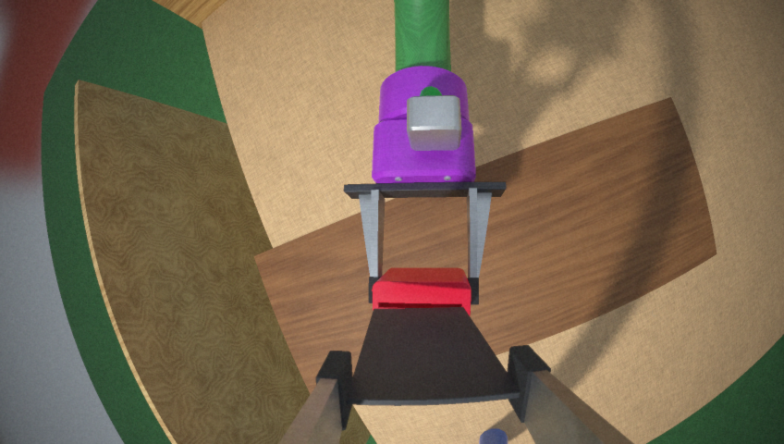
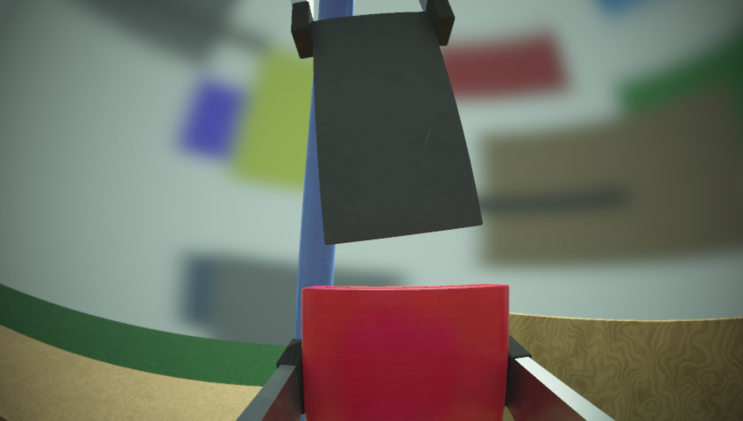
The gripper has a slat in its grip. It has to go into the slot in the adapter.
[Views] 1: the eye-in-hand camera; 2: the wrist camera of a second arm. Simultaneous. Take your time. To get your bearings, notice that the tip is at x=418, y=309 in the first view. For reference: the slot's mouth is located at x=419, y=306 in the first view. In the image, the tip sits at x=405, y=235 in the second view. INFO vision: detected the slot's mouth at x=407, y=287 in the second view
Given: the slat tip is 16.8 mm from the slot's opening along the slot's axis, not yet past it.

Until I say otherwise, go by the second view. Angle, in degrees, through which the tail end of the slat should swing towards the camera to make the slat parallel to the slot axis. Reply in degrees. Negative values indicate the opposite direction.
-1

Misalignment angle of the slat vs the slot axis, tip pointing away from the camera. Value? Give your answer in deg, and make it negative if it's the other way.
1

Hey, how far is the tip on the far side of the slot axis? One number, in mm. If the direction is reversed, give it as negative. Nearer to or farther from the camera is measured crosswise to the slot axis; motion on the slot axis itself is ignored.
-2.7

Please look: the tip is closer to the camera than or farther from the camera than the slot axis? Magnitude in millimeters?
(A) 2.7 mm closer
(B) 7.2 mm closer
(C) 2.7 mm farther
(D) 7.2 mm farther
A

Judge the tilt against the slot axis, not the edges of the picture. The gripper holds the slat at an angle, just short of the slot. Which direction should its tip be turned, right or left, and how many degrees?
Left, 7 degrees

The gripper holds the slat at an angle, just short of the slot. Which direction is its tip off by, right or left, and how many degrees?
Right, 7 degrees
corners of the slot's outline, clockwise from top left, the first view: x=378, y=302, x=462, y=303, x=461, y=308, x=378, y=307
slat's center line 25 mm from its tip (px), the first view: x=421, y=323
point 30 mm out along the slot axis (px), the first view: x=416, y=321
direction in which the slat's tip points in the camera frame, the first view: [0.02, -0.03, 1.00]
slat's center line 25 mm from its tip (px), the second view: x=395, y=162
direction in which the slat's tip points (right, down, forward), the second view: [0.12, 0.97, -0.20]
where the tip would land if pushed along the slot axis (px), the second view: x=406, y=287
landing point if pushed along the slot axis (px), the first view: x=420, y=302

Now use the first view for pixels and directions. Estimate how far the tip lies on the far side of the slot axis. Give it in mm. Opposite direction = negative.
-2.7

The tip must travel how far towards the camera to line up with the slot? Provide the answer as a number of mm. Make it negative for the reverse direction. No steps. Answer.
-2.7
